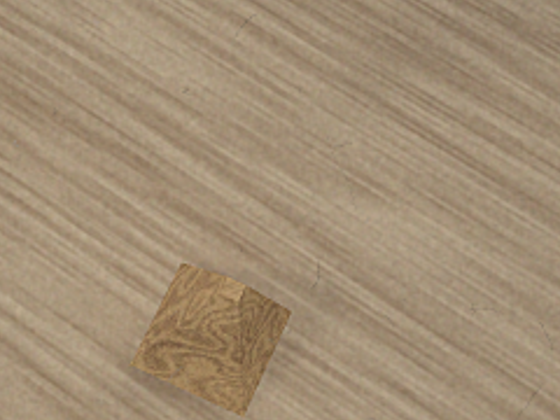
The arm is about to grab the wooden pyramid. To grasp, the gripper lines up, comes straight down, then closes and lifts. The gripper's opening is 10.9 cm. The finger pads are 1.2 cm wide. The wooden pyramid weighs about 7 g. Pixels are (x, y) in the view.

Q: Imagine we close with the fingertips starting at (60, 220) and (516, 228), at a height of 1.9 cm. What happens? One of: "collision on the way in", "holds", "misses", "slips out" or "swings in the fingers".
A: misses
